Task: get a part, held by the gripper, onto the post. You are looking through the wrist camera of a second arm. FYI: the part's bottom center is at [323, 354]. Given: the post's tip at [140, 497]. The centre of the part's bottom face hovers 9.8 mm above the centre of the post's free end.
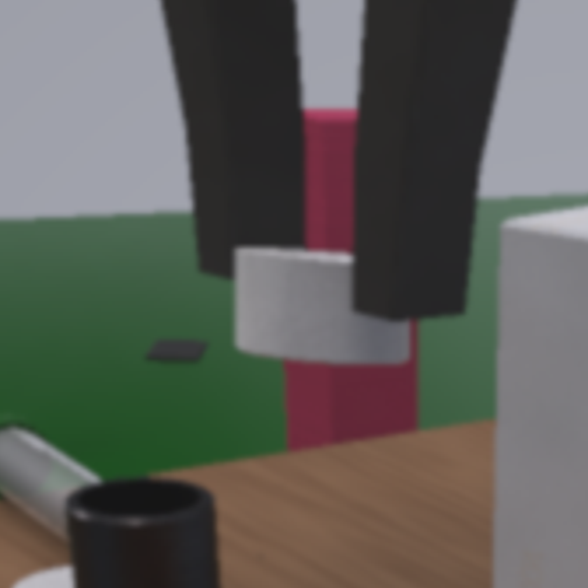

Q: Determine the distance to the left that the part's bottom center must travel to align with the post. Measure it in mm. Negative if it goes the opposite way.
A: 23.7
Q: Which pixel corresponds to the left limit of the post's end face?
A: [63, 498]
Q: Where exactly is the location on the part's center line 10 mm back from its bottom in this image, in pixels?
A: [324, 278]
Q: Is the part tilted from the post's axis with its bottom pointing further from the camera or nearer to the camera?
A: nearer
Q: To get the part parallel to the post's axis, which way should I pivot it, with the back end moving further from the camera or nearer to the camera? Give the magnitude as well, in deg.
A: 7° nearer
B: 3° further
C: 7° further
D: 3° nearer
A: A
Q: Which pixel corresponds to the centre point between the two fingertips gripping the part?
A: [328, 292]
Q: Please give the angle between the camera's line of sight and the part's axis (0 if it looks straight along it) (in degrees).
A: 84
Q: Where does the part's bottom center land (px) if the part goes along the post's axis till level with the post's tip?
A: [325, 424]
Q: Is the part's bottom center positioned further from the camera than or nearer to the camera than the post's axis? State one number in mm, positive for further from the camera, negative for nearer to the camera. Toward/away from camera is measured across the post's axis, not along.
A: 32.1
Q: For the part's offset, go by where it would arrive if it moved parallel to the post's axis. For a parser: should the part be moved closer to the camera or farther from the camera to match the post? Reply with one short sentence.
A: It should be moved closer to the camera.
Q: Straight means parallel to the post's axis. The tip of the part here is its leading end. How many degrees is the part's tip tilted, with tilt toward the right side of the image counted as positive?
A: -3°
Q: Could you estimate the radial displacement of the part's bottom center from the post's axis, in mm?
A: 39.9
